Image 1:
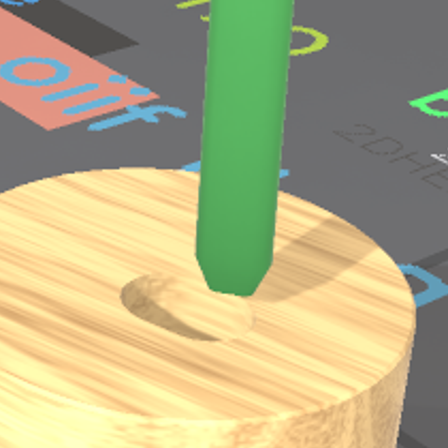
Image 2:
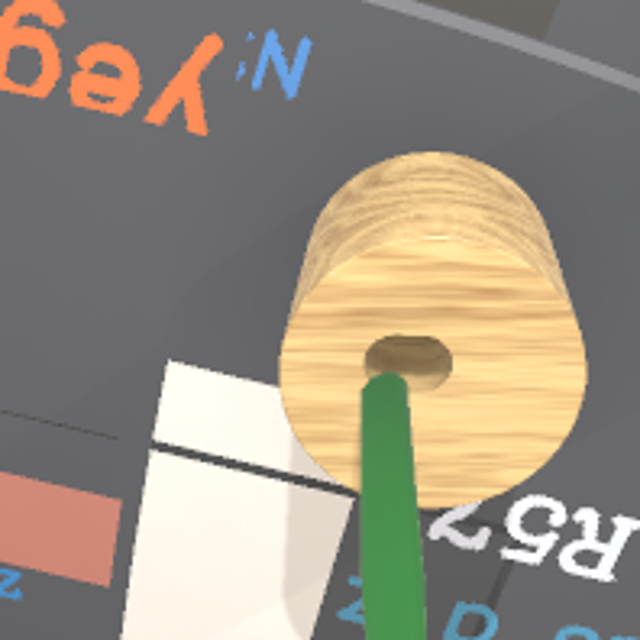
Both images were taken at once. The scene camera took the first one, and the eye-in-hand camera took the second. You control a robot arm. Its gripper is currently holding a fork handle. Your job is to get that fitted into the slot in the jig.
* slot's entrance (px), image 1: (188, 306)
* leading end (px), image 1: (231, 289)
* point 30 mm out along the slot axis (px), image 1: (212, 66)
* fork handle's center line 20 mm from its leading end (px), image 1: (242, 127)
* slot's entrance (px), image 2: (408, 364)
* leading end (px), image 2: (383, 380)
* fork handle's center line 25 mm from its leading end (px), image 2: (386, 453)
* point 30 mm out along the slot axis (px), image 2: (407, 450)
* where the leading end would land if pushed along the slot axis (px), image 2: (383, 371)
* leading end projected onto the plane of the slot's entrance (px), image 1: (228, 314)
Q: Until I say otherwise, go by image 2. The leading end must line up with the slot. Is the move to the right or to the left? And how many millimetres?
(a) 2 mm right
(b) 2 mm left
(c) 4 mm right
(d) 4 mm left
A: c
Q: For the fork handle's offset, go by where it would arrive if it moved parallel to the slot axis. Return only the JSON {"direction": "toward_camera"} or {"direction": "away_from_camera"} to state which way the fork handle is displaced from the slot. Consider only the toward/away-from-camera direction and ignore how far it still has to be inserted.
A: {"direction": "away_from_camera"}
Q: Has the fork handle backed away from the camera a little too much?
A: Yes
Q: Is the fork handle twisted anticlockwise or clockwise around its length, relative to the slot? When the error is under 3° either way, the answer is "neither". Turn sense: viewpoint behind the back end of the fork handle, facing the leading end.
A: anticlockwise
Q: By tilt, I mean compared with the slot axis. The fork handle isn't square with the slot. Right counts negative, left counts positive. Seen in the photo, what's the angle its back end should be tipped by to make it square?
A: 2°
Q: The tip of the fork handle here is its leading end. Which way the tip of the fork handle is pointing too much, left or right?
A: It points too much to the left.
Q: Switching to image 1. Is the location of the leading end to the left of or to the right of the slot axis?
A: right
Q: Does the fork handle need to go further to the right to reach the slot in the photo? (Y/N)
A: N
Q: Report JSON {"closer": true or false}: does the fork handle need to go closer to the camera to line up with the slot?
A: {"closer": false}
